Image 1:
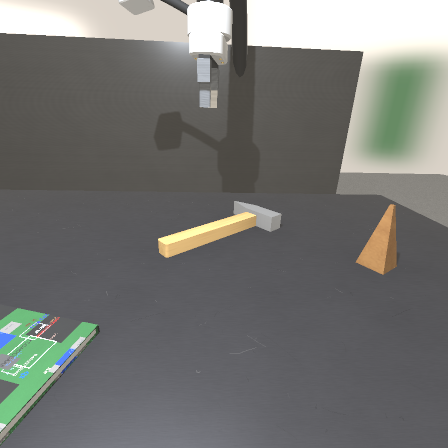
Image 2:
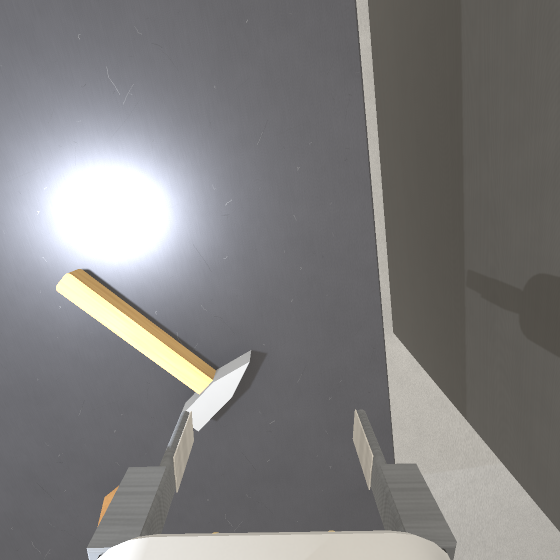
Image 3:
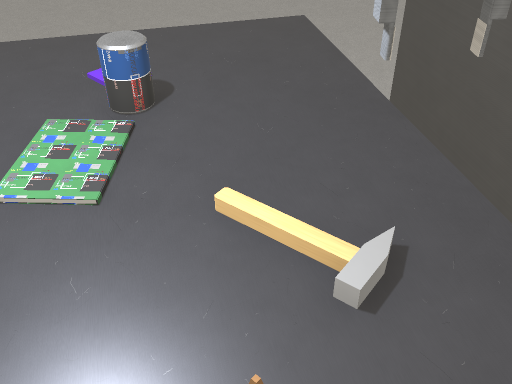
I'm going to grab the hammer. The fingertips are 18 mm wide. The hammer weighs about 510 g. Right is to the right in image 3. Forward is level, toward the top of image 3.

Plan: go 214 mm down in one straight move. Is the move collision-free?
No.
